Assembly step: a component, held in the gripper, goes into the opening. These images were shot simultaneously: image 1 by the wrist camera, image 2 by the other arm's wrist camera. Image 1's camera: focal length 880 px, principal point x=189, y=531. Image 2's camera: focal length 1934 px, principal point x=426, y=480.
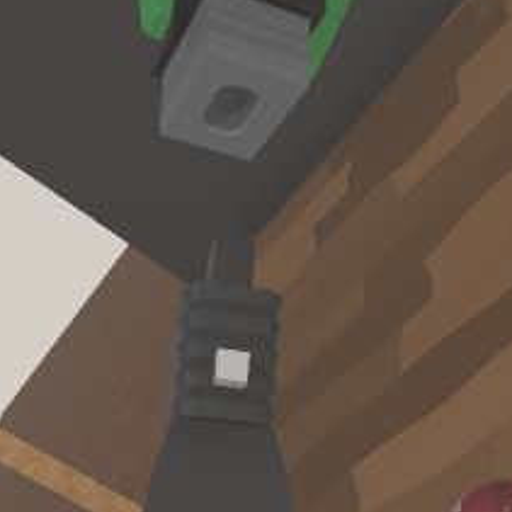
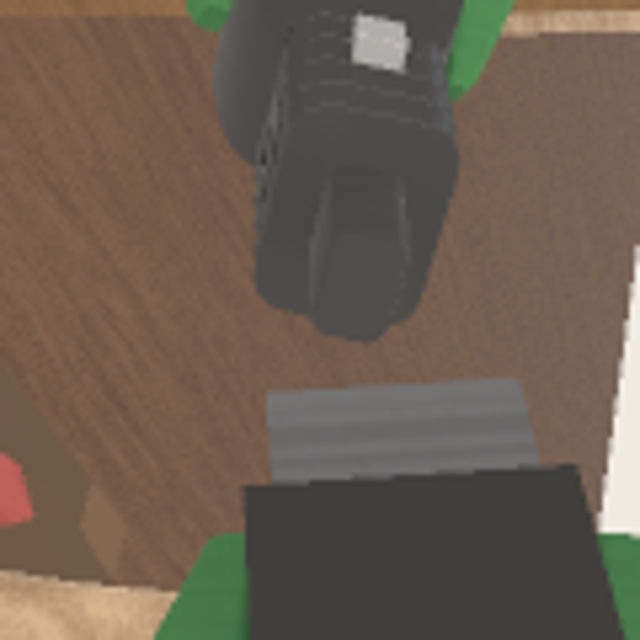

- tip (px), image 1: x=231, y=251
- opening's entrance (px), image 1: x=230, y=111
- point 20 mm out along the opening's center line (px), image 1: x=224, y=248
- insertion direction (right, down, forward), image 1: [0.05, -0.98, 0.19]
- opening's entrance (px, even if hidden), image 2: x=394, y=507
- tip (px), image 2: x=360, y=289
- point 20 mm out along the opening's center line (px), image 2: x=366, y=320
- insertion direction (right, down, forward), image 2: [0.11, 0.61, -0.79]
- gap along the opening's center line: 2.12 cm
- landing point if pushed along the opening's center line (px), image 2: x=389, y=485
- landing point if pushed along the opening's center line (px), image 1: x=237, y=104
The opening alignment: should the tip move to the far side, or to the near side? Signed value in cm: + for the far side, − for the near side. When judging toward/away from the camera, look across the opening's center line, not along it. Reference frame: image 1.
0.14
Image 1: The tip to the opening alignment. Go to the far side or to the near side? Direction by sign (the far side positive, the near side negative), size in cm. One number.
0.14
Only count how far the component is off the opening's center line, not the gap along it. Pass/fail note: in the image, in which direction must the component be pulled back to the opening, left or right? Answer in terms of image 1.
Left
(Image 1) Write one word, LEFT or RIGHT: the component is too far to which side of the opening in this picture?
RIGHT
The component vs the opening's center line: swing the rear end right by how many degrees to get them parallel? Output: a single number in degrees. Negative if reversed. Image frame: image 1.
2
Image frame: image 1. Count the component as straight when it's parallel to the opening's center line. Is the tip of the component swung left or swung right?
It's swung right.
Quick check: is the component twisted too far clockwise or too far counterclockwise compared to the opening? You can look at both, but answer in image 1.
counterclockwise
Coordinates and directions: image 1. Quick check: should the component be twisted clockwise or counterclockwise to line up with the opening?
clockwise
